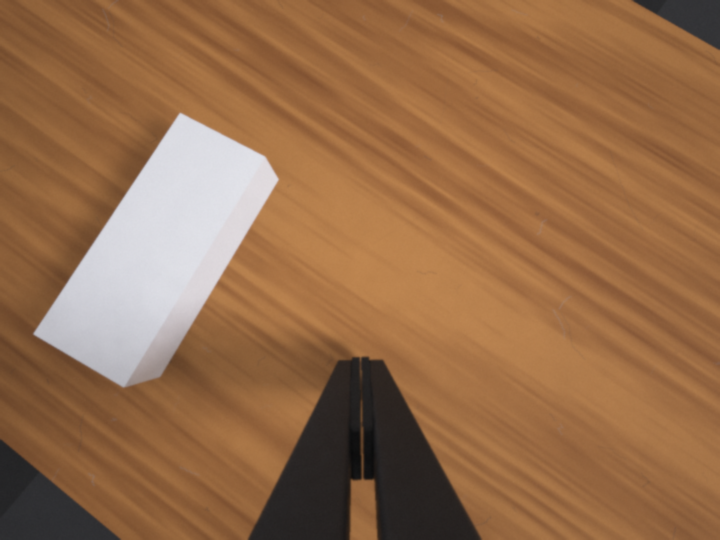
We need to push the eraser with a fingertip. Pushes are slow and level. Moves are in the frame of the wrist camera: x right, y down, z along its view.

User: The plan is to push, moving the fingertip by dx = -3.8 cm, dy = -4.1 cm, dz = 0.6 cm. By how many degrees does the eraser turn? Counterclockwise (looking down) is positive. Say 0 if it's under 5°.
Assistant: 24
